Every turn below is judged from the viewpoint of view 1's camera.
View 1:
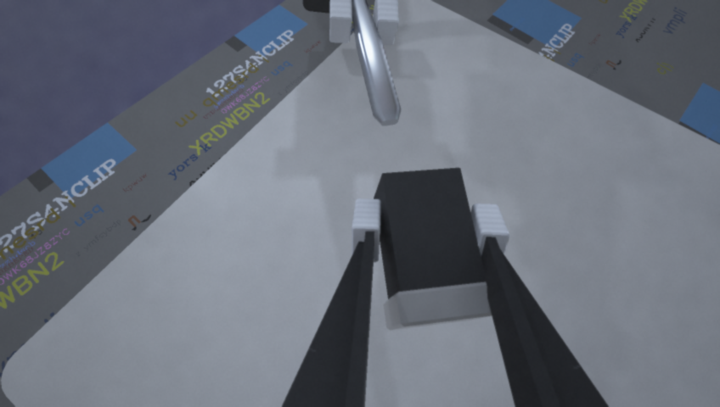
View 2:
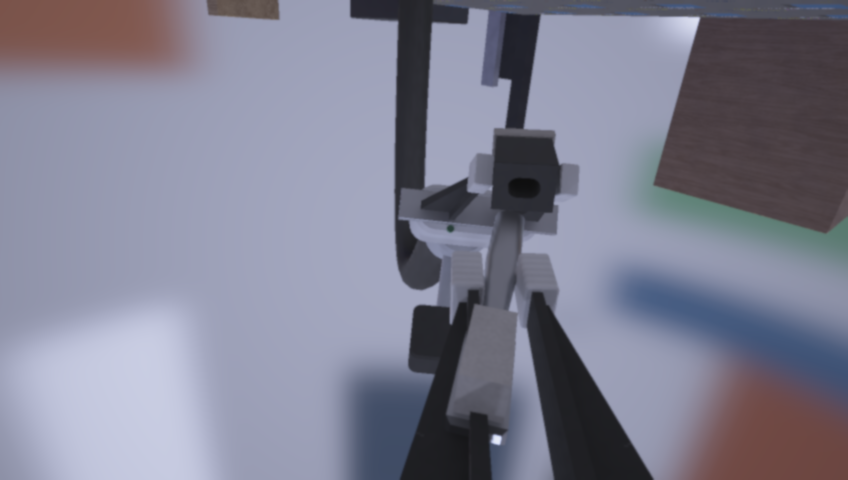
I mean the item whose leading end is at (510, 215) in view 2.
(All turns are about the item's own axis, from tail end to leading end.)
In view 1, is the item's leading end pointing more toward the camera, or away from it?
Toward
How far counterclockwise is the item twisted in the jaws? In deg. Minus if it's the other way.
4.3
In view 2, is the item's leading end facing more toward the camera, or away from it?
Away
